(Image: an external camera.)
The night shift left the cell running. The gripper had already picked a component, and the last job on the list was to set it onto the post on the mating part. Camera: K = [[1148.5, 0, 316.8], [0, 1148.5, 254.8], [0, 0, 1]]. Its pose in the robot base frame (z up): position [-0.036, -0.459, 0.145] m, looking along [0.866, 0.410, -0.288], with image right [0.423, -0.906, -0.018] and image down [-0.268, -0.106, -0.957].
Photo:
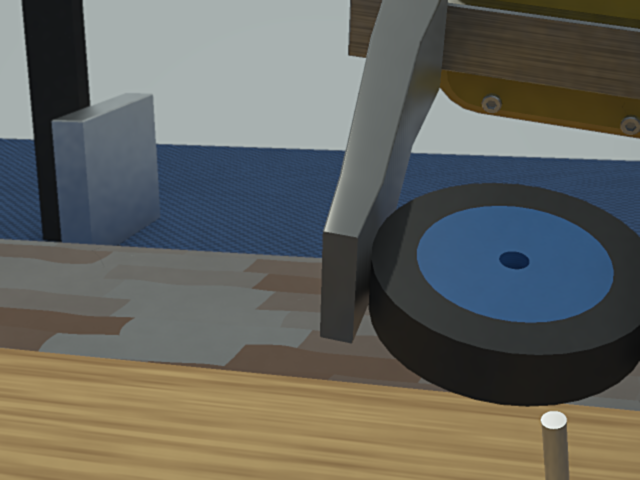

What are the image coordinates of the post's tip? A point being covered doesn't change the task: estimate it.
(553, 419)

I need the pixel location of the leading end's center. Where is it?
(506, 313)

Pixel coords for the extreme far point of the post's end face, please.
(553, 411)

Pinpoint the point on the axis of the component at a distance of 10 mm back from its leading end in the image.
(513, 268)

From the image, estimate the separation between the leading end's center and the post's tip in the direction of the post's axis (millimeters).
25 mm

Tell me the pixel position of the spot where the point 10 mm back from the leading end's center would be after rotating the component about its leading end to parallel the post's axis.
(502, 268)

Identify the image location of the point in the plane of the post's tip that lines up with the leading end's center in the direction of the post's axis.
(515, 415)

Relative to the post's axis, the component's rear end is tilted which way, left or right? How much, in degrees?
Right, 11°

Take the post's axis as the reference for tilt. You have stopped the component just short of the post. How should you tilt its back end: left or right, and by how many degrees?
Left, 11°

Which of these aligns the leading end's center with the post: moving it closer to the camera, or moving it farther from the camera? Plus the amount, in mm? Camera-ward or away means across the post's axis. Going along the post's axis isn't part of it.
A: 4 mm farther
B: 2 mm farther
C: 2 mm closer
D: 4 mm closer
C

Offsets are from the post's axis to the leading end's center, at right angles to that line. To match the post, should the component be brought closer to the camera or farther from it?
Closer

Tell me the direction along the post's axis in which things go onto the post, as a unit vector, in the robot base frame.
[0.34, 0.00, -0.94]

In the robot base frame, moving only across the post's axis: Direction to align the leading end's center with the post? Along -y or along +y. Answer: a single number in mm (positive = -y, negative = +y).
7

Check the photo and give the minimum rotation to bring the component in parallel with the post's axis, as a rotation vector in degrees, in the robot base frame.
[-9, -3, -3]

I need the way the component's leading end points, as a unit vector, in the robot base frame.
[0.29, 0.18, -0.94]
